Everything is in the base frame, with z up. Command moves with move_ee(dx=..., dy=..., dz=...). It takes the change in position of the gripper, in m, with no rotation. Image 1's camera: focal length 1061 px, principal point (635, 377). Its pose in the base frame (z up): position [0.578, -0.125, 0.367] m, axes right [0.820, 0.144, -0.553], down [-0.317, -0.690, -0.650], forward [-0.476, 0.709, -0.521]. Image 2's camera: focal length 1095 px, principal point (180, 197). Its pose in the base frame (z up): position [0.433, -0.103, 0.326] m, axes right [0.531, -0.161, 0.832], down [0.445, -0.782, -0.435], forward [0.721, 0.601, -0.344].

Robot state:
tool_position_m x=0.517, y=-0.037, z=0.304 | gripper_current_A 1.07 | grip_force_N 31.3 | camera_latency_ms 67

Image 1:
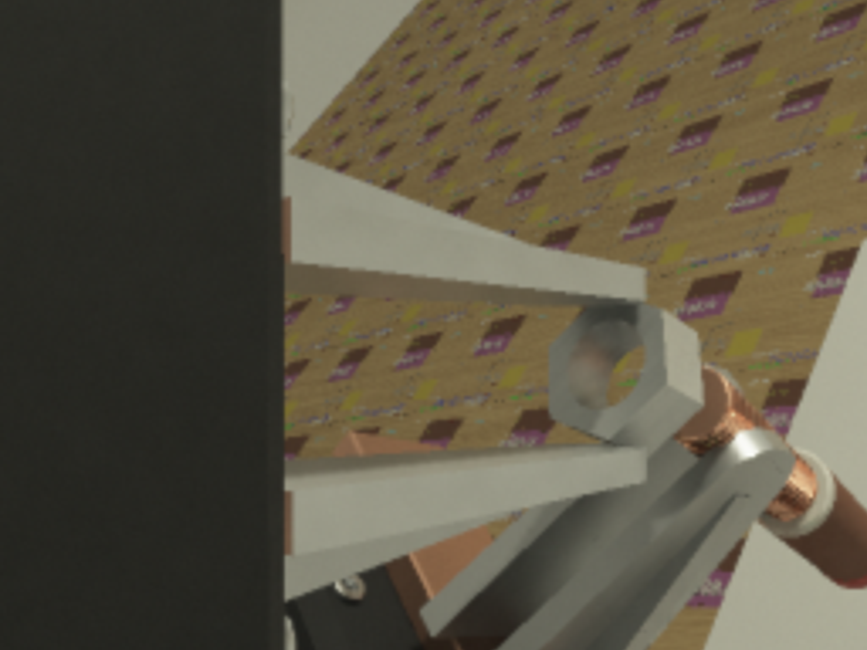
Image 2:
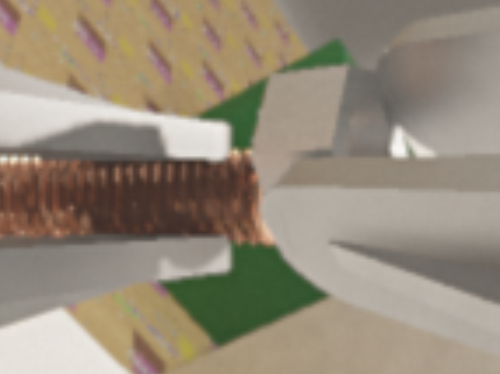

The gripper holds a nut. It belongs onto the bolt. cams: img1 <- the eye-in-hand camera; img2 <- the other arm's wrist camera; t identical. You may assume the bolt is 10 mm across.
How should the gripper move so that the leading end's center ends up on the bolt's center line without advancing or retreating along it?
move_ee(dx=0.005, dy=-0.002, dz=-0.002)
